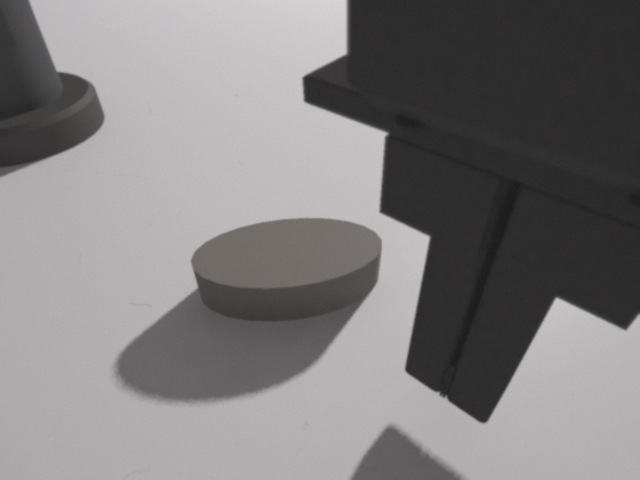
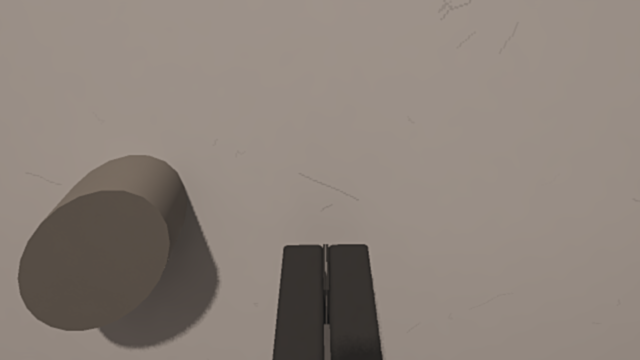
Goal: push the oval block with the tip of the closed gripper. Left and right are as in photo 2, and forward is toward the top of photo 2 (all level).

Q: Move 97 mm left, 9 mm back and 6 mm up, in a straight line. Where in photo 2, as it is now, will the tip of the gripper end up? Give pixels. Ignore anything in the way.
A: (11, 296)

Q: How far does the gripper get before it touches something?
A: About 35 mm

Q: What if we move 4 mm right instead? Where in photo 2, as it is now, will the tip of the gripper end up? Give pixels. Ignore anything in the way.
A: (339, 262)

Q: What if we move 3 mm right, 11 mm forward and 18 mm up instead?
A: (338, 282)

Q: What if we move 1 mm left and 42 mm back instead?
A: (323, 343)
